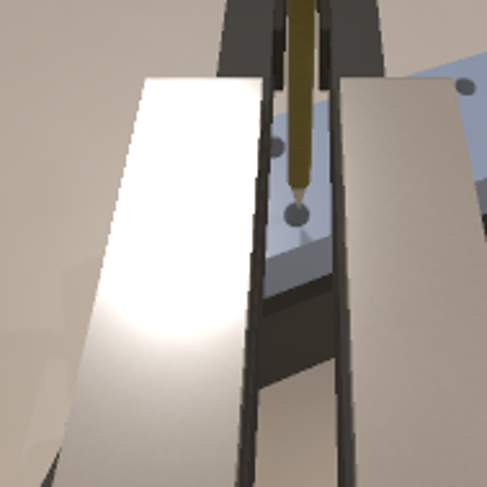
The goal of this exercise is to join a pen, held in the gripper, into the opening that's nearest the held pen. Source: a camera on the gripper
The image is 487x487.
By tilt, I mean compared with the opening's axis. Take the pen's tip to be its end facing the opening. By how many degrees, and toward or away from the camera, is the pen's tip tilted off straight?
2 degrees, toward the camera.
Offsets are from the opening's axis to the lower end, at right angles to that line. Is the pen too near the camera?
Yes
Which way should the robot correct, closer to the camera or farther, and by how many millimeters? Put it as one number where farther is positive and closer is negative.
+1.6 mm
